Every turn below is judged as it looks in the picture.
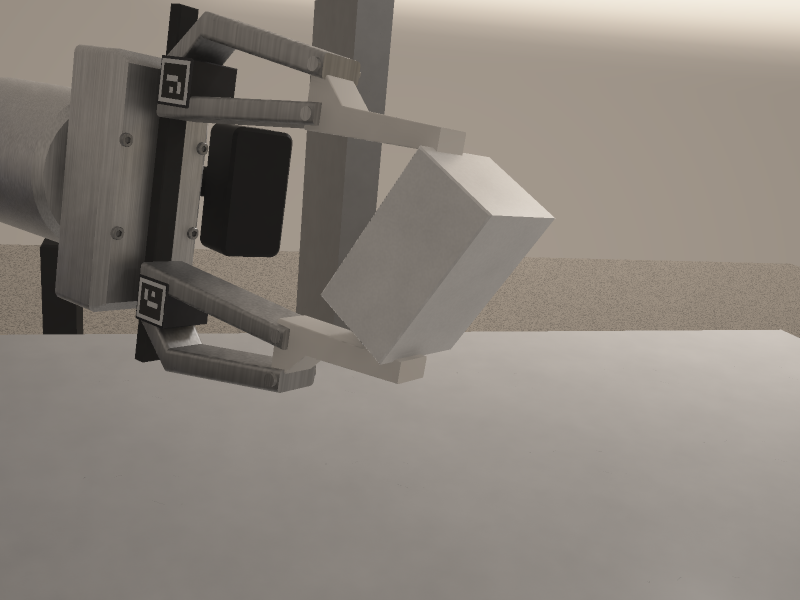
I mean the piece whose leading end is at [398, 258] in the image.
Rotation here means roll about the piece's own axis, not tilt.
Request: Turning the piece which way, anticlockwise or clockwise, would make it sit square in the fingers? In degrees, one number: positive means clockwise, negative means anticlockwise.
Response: -29
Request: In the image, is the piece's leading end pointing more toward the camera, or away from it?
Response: Toward
